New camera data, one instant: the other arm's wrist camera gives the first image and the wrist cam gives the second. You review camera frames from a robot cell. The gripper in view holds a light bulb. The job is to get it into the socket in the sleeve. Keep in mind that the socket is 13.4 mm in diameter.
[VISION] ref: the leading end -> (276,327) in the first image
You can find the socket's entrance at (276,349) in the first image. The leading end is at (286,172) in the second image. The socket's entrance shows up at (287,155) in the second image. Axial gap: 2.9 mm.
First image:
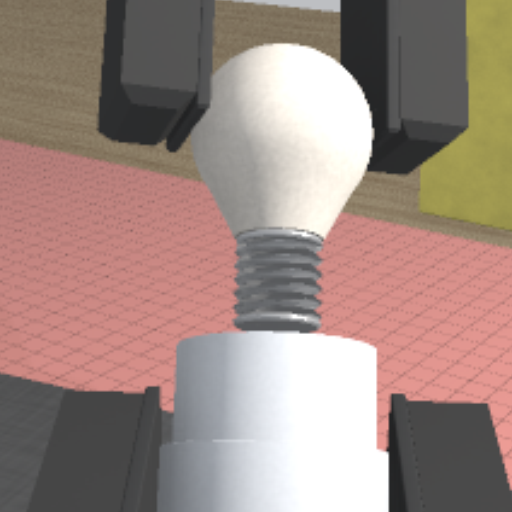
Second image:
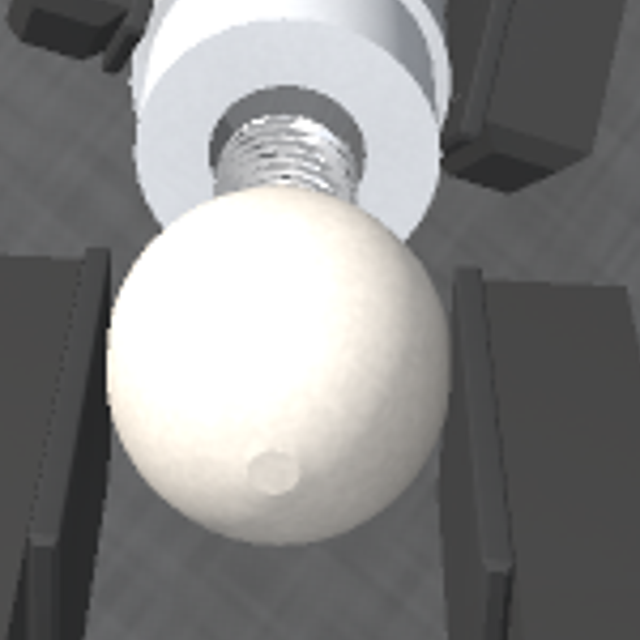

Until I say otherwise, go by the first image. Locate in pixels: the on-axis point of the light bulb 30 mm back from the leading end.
(282,113)

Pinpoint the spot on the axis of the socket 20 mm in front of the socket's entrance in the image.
(279,202)

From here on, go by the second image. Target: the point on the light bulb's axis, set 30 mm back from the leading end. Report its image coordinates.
(277,388)

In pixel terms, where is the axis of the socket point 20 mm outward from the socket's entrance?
(281,286)

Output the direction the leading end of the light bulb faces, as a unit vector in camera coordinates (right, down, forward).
[0.05, -0.36, 0.93]

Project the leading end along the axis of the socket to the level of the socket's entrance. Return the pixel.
(287,155)

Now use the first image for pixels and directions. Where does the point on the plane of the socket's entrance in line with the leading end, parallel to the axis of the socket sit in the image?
(276,349)

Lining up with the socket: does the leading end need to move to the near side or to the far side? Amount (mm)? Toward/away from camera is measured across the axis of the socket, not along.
0.0 mm
